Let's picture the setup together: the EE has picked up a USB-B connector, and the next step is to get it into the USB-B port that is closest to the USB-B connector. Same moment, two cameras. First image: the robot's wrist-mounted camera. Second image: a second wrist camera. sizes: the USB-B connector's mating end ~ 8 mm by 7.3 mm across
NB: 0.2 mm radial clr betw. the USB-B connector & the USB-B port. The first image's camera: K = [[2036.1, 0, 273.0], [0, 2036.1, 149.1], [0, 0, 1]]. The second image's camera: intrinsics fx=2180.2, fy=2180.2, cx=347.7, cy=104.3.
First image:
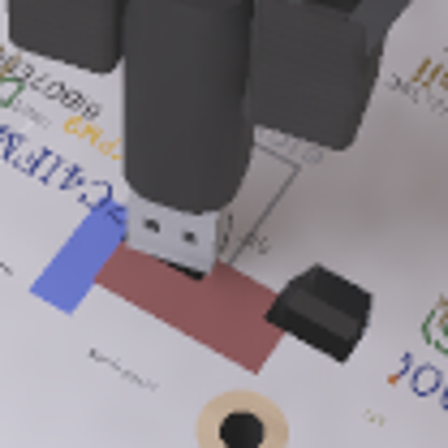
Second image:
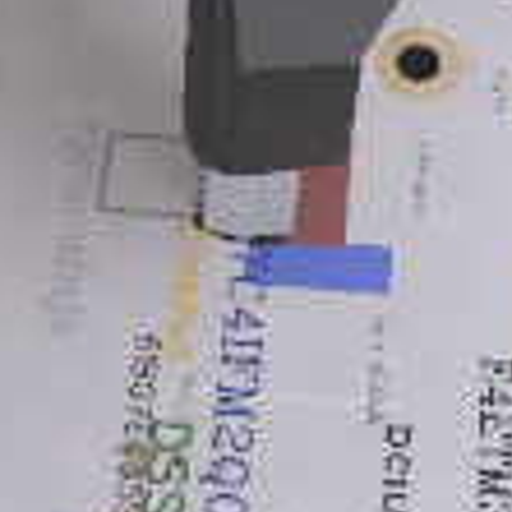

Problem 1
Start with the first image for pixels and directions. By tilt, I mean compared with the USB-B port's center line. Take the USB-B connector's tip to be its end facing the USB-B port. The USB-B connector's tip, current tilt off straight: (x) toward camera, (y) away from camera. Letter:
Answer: y

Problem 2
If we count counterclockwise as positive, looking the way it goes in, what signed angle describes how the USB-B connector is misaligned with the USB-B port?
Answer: 12.4°
